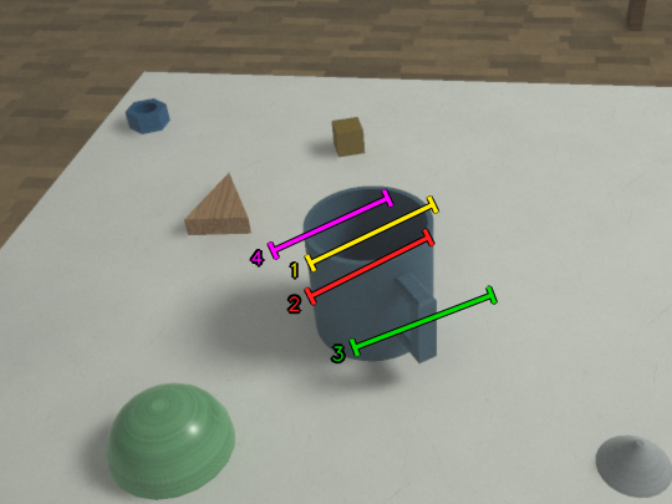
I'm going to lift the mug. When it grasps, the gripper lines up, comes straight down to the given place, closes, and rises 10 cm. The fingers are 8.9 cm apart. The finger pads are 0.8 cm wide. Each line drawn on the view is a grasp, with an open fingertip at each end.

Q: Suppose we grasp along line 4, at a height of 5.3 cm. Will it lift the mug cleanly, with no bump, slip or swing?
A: No
